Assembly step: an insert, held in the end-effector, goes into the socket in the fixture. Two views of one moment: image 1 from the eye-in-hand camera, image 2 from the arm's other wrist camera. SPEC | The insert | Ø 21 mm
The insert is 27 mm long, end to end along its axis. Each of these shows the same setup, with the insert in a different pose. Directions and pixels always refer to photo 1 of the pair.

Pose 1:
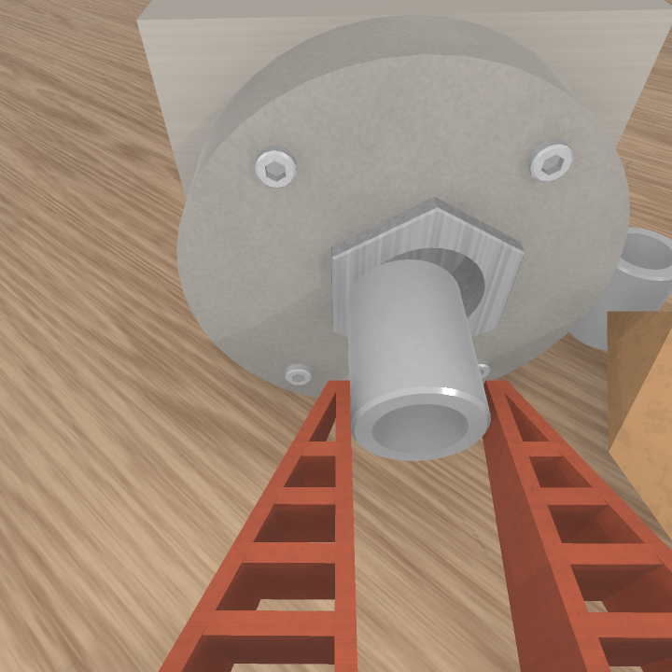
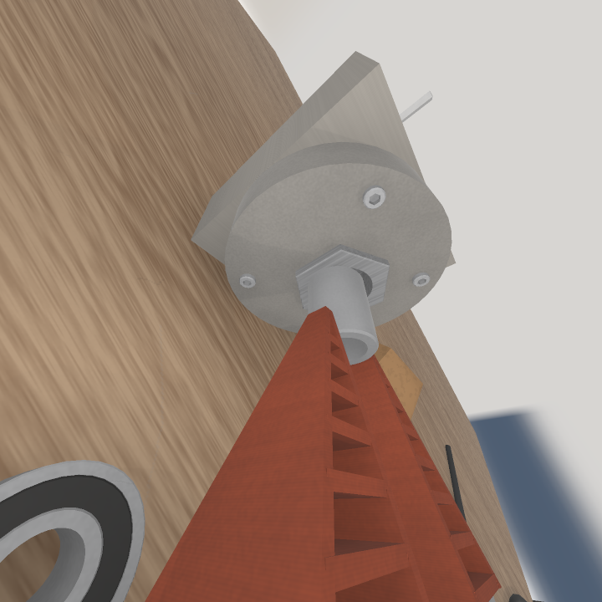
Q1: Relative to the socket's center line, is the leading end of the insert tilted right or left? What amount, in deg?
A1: Right, 2°
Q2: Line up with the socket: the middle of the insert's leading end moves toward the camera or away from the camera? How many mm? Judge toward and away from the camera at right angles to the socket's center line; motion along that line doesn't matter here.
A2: Toward, 0.1 mm
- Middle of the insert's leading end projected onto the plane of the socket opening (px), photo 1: x=403, y=300
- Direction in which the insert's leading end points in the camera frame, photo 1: [0.01, -0.74, 0.67]
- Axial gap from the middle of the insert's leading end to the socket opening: 0.5 mm

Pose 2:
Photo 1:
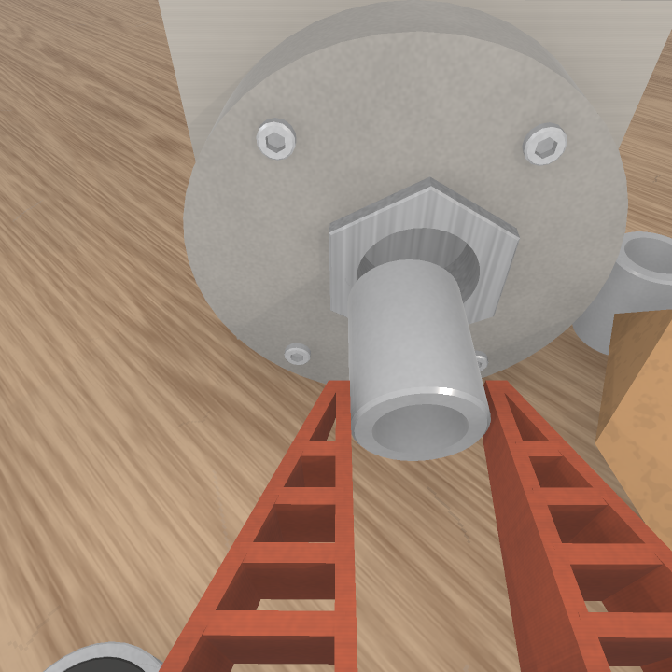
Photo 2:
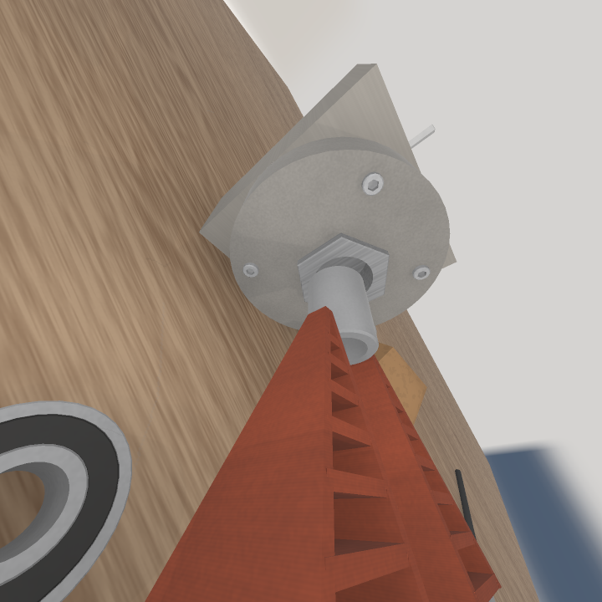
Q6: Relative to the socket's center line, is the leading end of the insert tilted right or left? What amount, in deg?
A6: Left, 3°
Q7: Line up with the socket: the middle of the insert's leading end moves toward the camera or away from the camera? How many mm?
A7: Toward, 1.9 mm
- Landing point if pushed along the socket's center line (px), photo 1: x=402, y=287
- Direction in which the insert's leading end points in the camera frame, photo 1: [0.01, -0.74, 0.67]
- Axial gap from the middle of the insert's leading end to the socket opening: 4.4 mm

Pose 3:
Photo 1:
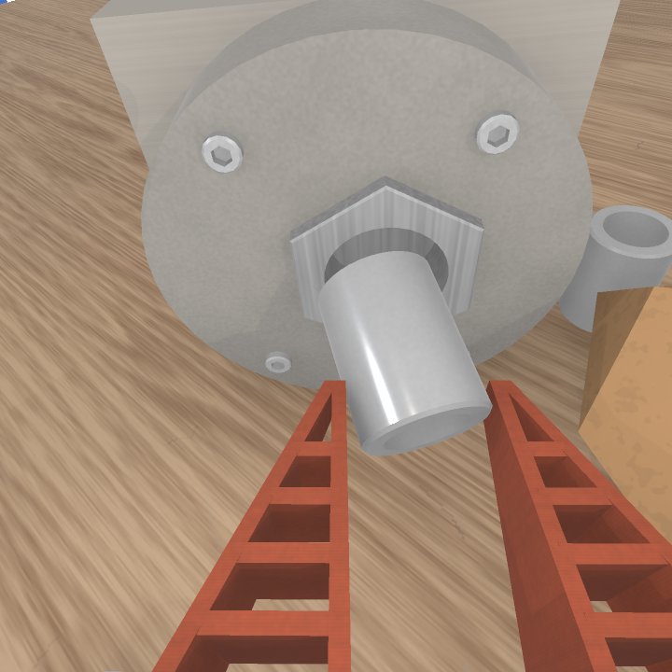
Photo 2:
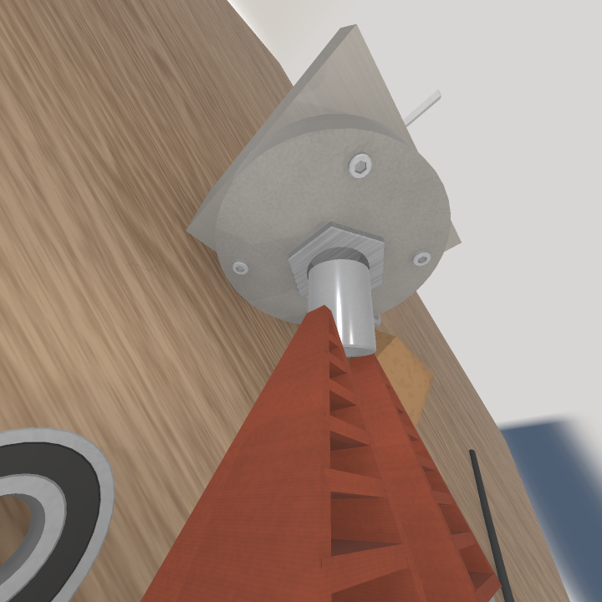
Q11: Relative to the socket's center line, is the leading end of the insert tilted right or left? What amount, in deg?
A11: Left, 14°
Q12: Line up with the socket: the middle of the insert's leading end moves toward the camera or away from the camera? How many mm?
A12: Away, 1.5 mm
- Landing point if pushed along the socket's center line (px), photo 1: x=373, y=273
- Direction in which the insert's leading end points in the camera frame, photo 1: [-0.26, -0.85, 0.46]
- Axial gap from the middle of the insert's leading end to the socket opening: 4.2 mm

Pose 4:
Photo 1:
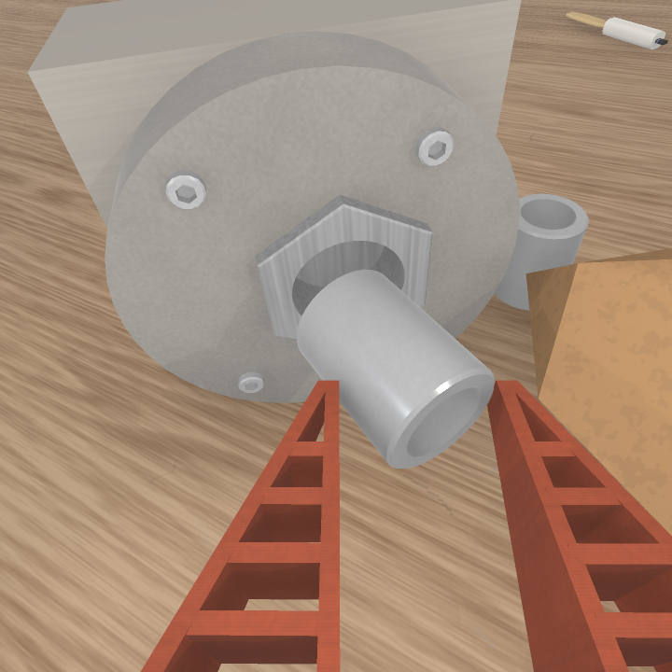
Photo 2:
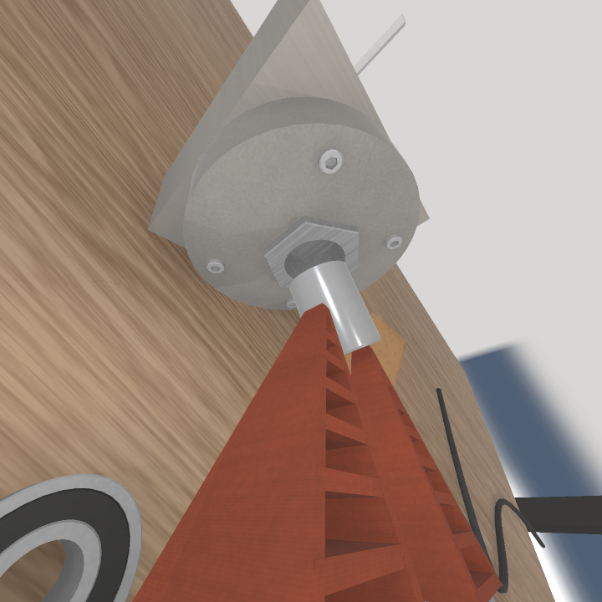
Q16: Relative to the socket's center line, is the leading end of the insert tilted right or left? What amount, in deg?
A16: Left, 20°
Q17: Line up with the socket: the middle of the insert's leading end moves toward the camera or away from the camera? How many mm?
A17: Away, 1.8 mm
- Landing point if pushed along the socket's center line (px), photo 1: x=335, y=285
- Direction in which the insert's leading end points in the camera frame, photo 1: [-0.53, -0.60, 0.60]
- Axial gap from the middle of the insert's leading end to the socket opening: 9.1 mm

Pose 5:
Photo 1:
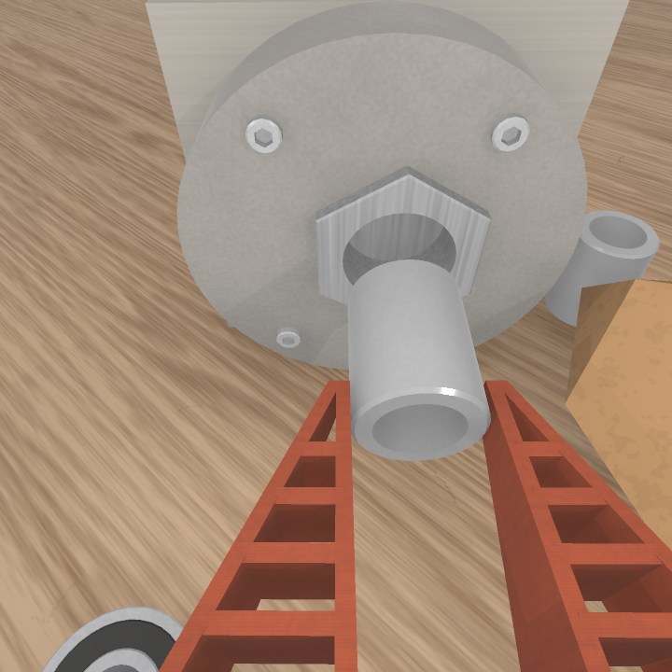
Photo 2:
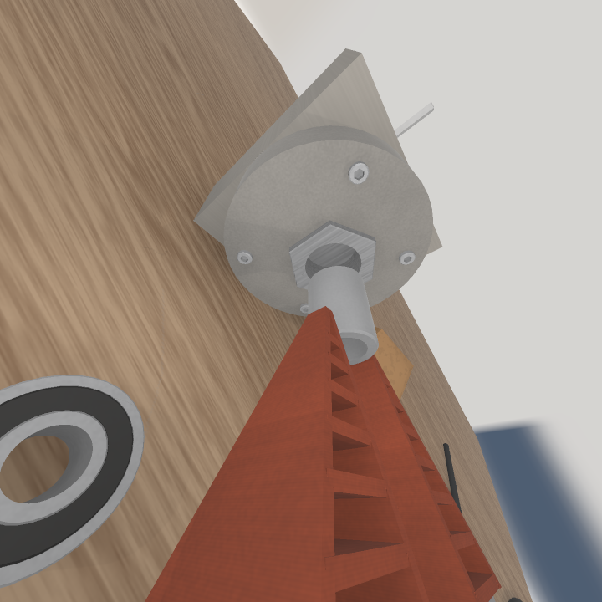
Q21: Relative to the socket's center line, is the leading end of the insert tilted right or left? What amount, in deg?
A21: 0°
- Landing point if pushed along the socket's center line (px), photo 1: x=397, y=260
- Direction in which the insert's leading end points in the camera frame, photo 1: [0.01, -0.74, 0.67]
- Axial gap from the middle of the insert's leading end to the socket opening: 12.2 mm
